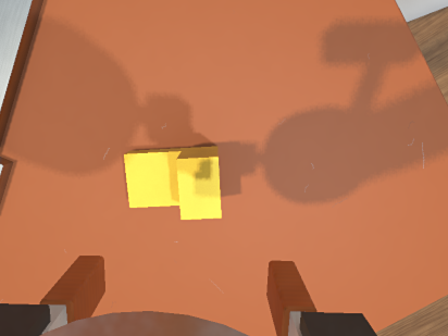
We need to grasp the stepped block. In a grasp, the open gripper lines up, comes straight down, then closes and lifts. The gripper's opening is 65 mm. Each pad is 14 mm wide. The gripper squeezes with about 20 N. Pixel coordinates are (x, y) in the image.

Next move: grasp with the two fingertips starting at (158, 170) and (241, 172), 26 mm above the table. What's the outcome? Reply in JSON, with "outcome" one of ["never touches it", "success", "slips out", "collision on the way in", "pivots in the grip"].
{"outcome": "success"}
